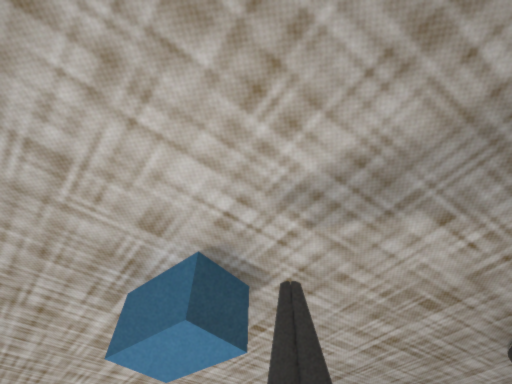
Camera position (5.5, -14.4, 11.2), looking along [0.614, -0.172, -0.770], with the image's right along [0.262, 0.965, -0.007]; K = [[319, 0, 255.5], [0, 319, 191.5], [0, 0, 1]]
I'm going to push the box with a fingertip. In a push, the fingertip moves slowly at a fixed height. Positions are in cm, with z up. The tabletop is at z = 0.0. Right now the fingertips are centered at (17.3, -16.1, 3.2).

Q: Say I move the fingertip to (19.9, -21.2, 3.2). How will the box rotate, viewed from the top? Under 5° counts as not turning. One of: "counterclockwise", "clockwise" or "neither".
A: neither

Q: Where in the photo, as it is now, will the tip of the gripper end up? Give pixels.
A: (202, 329)

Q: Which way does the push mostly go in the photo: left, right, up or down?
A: left

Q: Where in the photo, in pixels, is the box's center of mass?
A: (181, 320)

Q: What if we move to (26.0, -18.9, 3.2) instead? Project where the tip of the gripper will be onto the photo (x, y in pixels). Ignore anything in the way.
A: (273, 371)
